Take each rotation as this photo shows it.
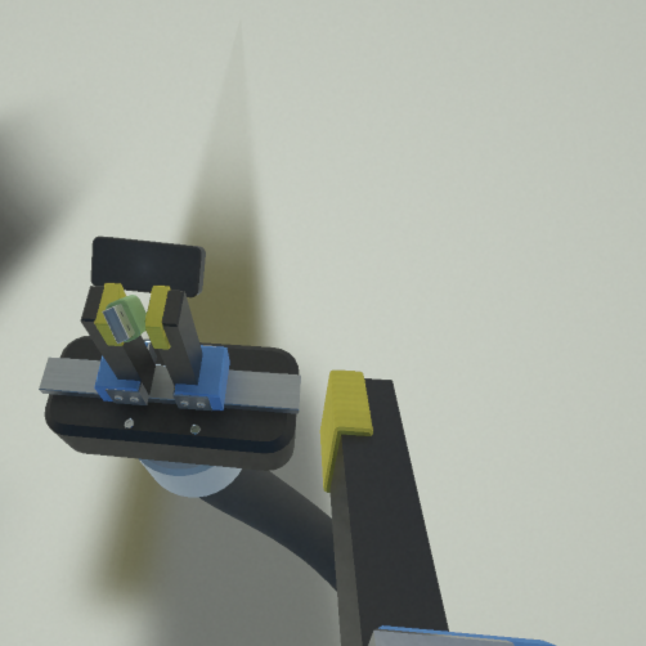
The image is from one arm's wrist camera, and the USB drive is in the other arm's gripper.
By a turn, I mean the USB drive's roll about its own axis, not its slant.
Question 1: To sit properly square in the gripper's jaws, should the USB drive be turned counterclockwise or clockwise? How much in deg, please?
26 degrees clockwise
